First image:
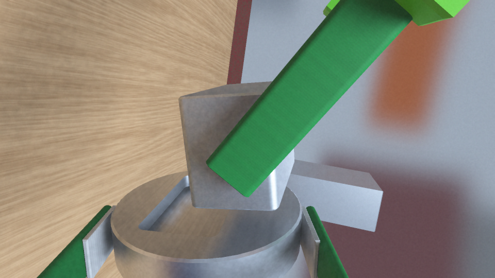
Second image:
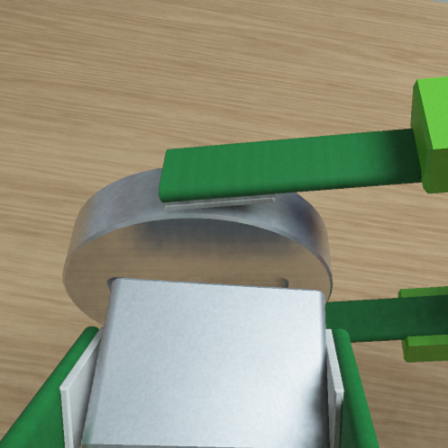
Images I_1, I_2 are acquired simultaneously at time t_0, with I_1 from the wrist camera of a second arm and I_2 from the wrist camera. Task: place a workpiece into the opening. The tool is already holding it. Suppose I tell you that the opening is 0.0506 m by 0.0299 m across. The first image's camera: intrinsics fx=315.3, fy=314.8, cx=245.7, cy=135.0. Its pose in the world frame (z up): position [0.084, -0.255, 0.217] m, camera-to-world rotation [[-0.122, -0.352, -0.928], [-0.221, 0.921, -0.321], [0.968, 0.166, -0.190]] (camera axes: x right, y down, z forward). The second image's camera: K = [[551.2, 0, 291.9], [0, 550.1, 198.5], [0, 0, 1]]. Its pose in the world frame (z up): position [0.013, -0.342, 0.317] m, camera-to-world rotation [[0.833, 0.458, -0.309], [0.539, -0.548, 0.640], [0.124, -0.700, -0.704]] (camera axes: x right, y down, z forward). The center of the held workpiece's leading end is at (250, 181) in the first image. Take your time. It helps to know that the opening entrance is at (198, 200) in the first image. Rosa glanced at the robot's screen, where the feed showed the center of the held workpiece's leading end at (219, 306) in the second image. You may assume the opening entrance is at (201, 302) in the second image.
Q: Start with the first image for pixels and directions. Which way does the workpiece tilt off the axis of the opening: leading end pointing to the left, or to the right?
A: Right

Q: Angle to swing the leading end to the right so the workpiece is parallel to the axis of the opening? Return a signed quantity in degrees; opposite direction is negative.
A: -5

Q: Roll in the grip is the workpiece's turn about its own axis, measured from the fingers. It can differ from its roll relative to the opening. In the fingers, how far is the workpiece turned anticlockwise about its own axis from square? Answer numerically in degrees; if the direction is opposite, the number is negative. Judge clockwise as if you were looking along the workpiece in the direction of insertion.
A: -7

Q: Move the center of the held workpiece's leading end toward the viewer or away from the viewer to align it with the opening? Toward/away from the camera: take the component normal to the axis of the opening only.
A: Away

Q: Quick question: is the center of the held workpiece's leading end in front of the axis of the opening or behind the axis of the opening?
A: In front

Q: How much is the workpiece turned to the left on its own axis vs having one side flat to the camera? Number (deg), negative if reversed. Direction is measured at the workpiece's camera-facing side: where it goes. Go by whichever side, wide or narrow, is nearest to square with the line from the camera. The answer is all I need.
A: 15

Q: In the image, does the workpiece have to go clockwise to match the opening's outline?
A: No.

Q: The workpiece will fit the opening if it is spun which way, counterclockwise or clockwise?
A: counterclockwise

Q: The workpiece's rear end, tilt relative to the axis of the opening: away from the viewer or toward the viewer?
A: Away
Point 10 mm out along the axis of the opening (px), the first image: (197, 178)
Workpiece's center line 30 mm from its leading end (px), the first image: (244, 102)
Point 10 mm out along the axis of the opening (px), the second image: (199, 334)
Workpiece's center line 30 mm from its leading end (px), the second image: (209, 434)
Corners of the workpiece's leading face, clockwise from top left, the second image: (114, 277), (322, 290), (303, 329), (126, 320)
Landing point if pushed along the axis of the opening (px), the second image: (221, 260)
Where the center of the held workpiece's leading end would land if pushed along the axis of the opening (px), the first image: (250, 212)
